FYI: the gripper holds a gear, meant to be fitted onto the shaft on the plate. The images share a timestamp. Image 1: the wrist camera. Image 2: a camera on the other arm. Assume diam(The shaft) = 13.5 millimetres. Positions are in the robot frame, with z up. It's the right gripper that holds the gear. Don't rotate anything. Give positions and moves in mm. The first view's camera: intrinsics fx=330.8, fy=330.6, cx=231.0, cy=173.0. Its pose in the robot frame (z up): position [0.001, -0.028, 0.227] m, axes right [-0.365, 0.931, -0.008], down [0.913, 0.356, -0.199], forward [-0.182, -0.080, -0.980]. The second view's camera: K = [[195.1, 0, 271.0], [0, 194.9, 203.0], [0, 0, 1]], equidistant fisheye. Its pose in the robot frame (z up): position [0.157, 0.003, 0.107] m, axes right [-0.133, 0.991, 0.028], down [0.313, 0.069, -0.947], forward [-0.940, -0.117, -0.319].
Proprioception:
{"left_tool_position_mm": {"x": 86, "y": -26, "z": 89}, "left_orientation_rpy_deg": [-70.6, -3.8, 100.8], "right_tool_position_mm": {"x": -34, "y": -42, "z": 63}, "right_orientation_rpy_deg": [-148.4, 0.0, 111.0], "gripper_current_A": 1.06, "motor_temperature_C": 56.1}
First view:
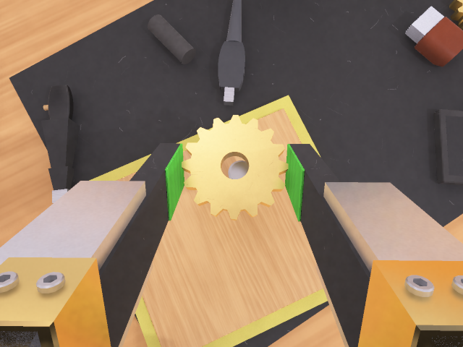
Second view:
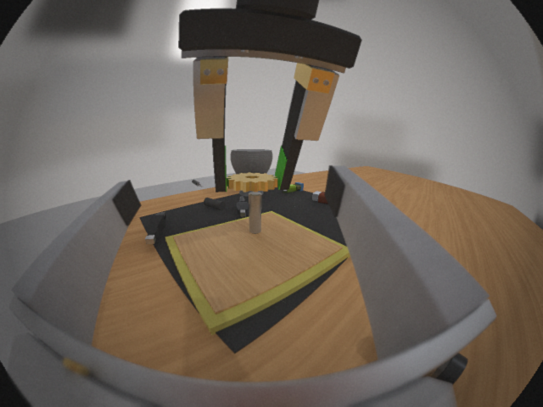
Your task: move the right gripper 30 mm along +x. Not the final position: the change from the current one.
{"x": 30, "y": 0, "z": 0}
